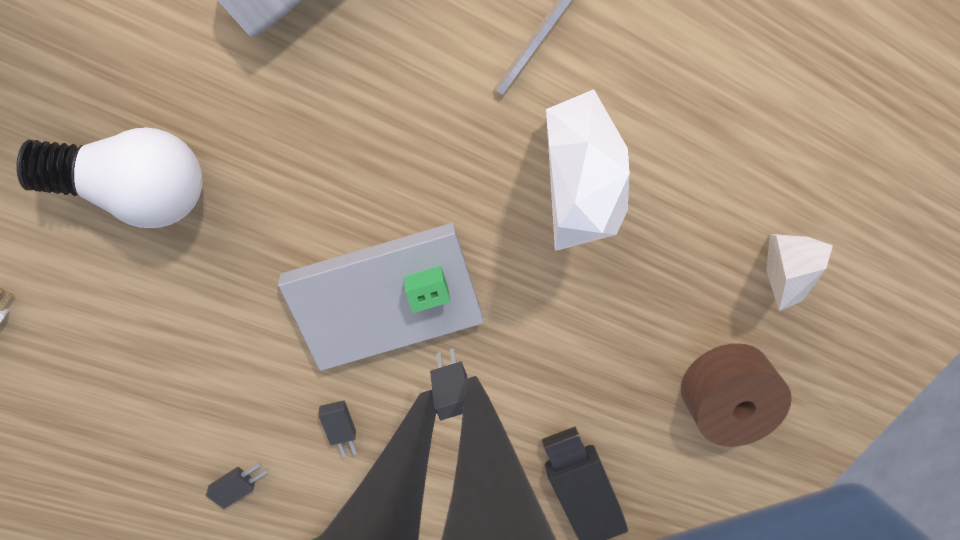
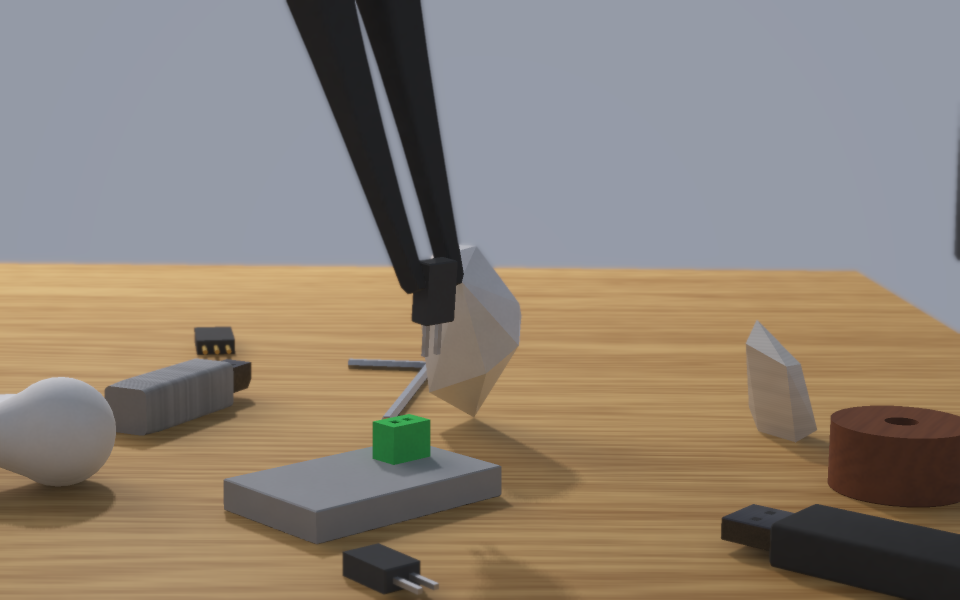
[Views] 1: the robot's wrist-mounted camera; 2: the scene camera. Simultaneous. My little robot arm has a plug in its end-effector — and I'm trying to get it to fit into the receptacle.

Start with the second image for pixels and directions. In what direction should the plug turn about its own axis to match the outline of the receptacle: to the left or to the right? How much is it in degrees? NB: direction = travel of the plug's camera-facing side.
1° left
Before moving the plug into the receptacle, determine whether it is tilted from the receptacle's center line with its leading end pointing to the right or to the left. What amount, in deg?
3° left
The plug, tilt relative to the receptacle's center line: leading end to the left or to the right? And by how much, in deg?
3° left
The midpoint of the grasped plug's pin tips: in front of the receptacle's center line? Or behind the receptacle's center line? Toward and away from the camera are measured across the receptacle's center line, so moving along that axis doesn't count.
In front
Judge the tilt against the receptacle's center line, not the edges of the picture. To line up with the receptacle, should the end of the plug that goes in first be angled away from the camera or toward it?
toward
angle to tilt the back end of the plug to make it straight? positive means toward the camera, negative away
-4°
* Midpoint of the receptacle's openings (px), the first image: (428, 297)
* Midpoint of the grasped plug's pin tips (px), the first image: (445, 352)
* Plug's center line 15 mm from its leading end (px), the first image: (451, 394)
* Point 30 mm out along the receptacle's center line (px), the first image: (435, 366)
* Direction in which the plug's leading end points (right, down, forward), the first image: [-0.13, -0.56, 0.82]
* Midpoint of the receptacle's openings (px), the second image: (401, 420)
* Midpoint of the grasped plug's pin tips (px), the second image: (430, 355)
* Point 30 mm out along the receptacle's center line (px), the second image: (401, 281)
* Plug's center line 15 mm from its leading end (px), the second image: (434, 285)
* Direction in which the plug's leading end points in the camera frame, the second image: [-0.06, 0.97, 0.23]
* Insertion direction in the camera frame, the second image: [-0.01, 0.99, 0.16]
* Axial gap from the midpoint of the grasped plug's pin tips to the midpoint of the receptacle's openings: 15.2 mm
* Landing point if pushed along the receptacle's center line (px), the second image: (430, 426)
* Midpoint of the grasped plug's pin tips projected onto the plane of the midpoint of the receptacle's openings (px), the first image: (441, 318)
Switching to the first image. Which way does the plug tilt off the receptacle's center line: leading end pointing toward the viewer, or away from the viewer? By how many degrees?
5° toward
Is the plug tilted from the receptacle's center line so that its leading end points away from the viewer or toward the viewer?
Toward
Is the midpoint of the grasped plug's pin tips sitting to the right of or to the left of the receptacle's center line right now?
Right
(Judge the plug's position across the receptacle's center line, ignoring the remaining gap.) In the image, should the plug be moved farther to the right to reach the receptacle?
No
